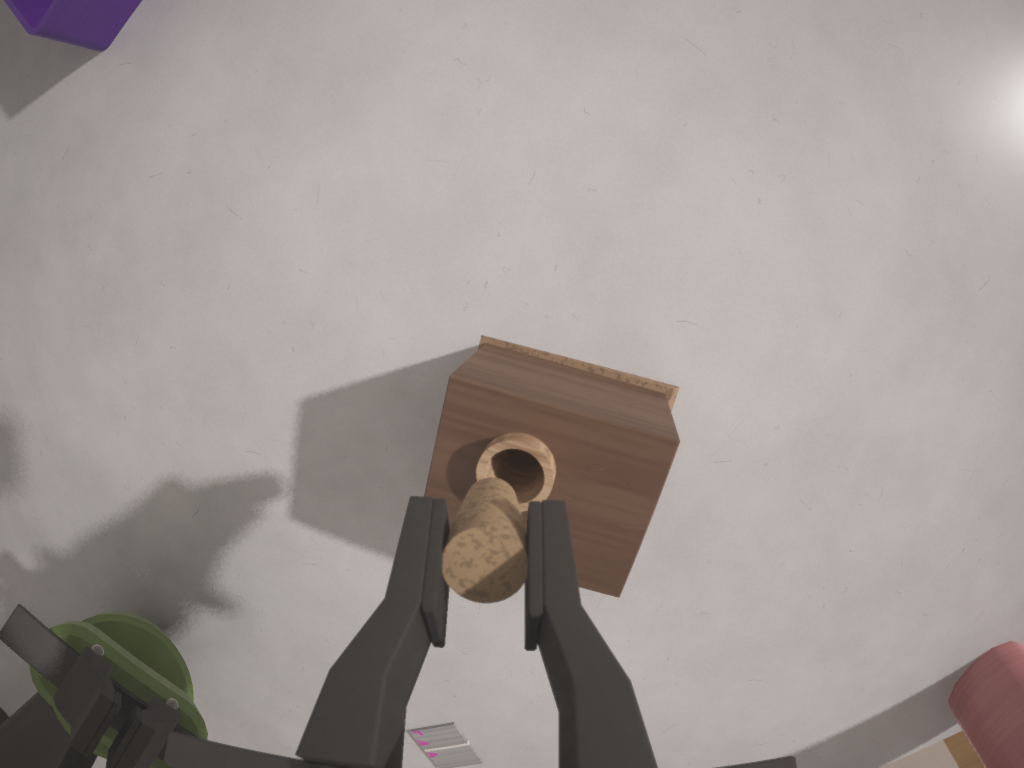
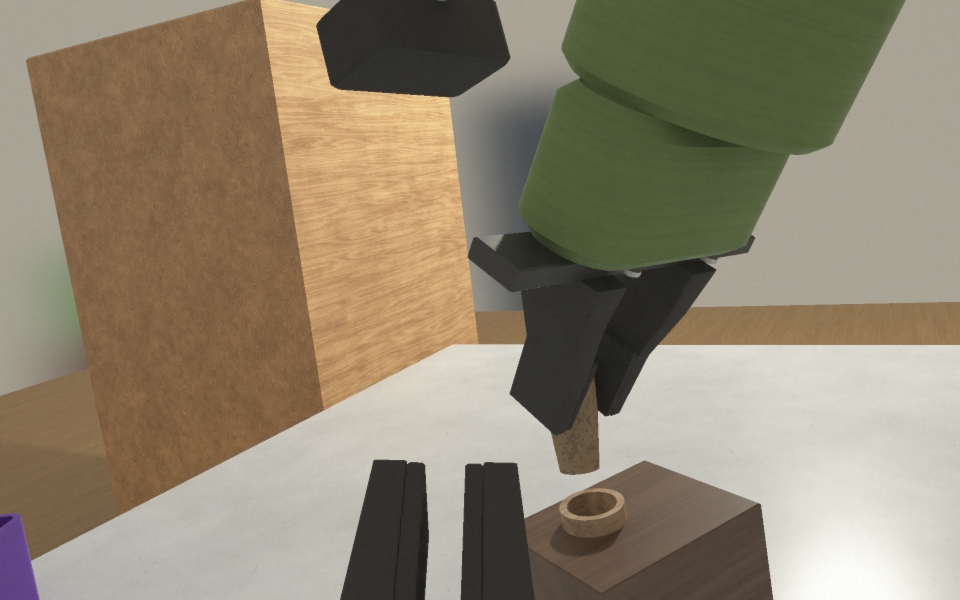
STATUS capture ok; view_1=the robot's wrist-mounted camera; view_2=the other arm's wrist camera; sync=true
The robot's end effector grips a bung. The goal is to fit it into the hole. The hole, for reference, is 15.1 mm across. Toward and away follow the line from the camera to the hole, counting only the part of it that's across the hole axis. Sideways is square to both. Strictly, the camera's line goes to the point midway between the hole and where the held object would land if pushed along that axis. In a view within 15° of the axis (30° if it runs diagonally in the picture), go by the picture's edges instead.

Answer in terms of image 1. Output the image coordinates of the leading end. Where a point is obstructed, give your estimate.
(491, 501)
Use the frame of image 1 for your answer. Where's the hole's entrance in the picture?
(514, 476)
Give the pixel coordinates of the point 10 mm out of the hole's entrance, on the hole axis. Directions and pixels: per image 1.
(507, 493)
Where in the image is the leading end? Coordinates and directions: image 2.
(579, 469)
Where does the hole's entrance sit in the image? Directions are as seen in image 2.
(591, 503)
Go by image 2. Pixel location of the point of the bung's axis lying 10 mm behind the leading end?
(575, 435)
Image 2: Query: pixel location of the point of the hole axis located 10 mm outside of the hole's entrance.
(586, 473)
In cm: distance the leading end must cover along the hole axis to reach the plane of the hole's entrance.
1.29 cm
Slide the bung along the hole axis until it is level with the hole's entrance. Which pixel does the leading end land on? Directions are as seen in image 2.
(586, 509)
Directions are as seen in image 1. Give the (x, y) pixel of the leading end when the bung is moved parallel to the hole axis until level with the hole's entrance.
(501, 478)
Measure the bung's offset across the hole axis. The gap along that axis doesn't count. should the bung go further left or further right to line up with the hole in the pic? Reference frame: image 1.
further right
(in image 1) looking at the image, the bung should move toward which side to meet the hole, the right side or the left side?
the right side
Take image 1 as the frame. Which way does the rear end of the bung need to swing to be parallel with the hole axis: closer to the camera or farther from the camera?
Farther
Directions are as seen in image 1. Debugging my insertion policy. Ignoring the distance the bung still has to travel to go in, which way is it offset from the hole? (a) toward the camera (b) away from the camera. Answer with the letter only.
b
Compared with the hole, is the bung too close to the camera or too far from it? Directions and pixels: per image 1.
Too far
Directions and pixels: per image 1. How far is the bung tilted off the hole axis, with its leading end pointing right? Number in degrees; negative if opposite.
-7
